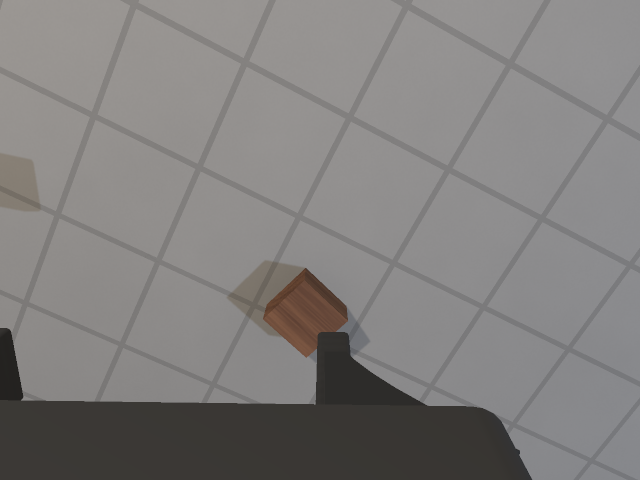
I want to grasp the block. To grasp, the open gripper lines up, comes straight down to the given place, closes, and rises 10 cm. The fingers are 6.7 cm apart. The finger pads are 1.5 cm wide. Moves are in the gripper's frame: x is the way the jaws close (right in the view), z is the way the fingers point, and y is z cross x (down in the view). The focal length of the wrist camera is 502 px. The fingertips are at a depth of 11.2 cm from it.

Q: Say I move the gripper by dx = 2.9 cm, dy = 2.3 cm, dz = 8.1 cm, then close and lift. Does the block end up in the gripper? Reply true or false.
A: true
